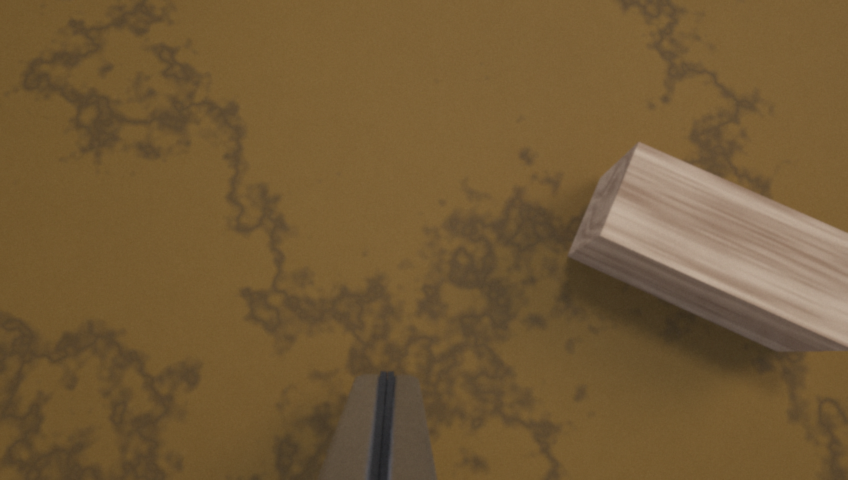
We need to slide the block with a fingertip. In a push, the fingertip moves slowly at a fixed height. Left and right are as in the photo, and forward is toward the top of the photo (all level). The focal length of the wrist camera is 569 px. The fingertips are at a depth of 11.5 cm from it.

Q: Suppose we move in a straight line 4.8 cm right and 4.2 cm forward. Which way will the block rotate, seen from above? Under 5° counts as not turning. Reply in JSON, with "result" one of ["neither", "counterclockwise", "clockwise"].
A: {"result": "clockwise"}

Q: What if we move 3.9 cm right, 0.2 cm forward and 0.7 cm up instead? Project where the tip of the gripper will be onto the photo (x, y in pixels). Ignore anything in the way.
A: (585, 379)
